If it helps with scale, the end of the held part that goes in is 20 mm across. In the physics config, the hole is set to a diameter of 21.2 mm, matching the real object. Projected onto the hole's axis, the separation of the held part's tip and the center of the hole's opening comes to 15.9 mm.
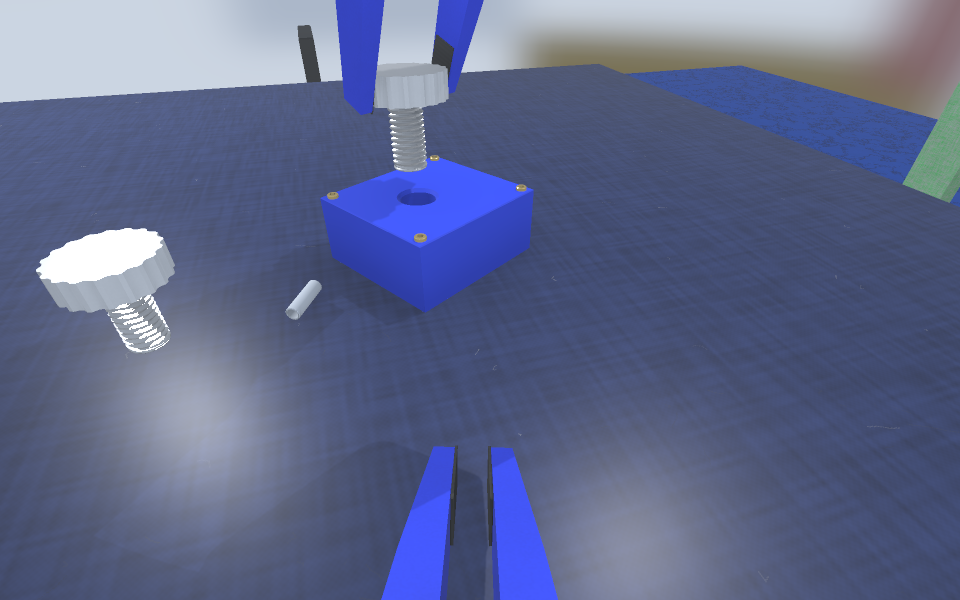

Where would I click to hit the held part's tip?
[410, 166]
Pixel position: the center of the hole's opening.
[417, 196]
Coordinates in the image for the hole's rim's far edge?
[417, 189]
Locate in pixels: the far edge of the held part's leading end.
[410, 162]
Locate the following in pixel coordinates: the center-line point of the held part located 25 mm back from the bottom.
[406, 122]
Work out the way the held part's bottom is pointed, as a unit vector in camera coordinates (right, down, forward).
[0.01, 0.83, 0.56]
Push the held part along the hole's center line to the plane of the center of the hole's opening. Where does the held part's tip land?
[412, 192]
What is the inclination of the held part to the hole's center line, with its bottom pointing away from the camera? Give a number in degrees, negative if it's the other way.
-3
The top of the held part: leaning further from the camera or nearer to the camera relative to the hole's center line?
Further
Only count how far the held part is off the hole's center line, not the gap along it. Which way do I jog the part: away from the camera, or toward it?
toward
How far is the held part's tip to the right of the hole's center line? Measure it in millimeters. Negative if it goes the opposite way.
-2.8
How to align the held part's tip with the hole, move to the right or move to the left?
Right
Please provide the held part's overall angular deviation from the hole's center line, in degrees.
3
